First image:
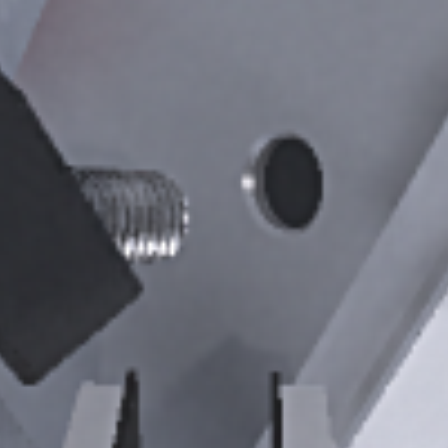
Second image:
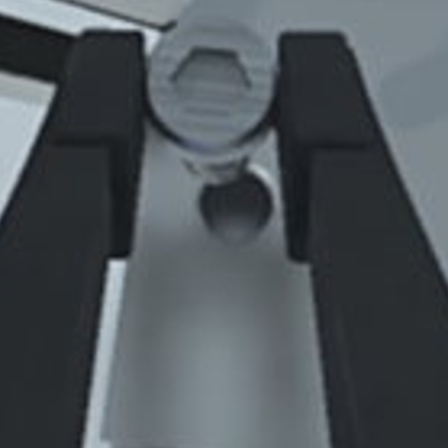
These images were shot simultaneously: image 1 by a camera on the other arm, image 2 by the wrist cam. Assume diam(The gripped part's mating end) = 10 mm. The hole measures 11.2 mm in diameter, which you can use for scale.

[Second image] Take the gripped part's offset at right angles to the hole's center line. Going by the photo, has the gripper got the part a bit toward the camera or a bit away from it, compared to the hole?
A bit away from the camera, 1.2 mm.
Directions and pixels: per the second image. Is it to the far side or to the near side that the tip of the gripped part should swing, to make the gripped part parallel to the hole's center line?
near side
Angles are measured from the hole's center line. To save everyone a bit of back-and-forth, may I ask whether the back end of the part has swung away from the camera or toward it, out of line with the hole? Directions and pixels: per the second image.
Toward
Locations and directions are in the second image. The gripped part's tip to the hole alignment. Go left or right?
right
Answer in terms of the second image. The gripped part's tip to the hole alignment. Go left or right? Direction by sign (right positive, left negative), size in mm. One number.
2.8
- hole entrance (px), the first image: [282, 183]
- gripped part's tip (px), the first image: [157, 217]
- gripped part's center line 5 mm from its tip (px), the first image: [123, 217]
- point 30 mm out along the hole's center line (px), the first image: [81, 198]
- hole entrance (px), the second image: [236, 201]
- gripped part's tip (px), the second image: [217, 148]
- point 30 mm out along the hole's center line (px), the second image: [238, 136]
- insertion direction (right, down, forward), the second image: [0.03, 0.39, 0.92]
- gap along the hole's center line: 21.3 mm
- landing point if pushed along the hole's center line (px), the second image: [217, 192]
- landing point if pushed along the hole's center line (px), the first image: [293, 205]
